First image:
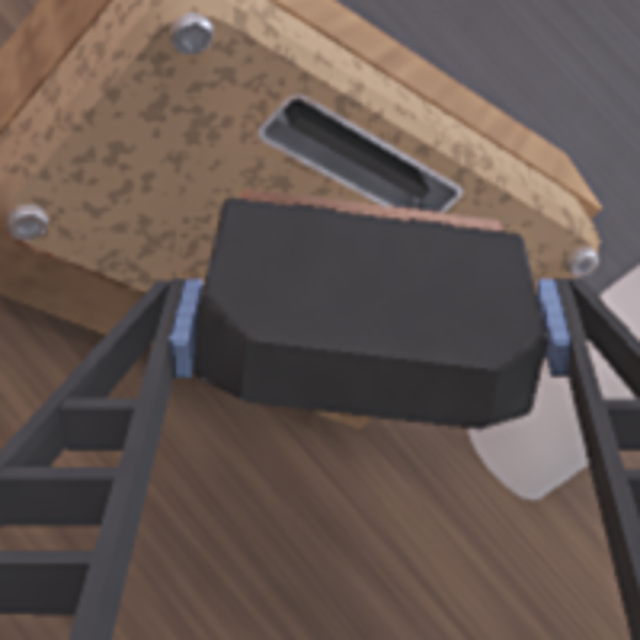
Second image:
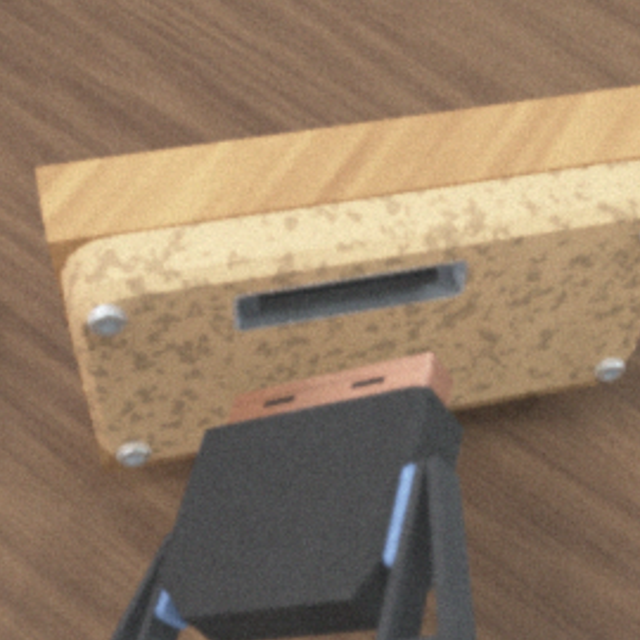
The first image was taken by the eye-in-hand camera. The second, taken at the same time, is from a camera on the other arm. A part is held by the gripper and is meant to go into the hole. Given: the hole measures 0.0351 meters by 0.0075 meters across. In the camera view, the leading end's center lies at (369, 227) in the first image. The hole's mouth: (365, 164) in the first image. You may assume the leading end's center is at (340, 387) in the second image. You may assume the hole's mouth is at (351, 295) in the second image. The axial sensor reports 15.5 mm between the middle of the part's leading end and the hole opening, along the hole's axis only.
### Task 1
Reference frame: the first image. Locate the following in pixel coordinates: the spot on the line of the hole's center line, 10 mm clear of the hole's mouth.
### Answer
(387, 209)
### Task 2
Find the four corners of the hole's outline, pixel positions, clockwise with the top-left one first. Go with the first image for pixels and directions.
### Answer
(295, 95), (460, 191), (426, 224), (259, 133)
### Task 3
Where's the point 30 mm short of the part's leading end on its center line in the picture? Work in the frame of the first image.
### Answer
(369, 344)
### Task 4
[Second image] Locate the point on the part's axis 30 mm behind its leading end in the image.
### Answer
(294, 566)
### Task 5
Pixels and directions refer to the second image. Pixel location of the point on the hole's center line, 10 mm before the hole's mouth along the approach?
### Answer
(368, 347)
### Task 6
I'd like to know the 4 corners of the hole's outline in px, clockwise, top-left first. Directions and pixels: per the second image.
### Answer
(236, 298), (465, 261), (460, 293), (237, 330)
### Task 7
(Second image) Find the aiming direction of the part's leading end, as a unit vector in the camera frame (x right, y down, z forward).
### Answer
[0.19, -0.83, 0.52]
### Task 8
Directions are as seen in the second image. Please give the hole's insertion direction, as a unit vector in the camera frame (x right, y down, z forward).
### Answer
[-0.25, -0.84, 0.48]
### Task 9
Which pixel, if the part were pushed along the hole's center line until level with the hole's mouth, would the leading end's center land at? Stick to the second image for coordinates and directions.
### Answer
(316, 305)
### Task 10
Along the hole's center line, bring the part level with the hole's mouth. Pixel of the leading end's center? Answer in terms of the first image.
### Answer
(334, 154)
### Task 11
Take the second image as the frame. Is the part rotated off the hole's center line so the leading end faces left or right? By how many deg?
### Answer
right, 25°
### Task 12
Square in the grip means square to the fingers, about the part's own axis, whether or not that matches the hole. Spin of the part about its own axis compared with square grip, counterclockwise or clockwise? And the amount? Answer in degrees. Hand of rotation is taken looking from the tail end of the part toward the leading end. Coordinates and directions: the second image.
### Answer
clockwise, 8°
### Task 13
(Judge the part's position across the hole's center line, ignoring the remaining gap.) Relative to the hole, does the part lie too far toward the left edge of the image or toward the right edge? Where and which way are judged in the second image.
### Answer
It lies too far toward the left edge.
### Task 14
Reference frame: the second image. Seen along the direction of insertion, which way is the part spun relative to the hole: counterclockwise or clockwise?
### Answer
It's spun counterclockwise.
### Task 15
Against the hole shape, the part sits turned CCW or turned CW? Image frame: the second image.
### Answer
CCW
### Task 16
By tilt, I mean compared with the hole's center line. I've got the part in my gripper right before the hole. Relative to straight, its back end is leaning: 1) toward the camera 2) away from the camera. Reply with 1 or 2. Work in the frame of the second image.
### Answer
1
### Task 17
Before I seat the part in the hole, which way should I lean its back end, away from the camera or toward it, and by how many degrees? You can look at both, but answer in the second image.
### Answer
Away from the camera, by 7 degrees.
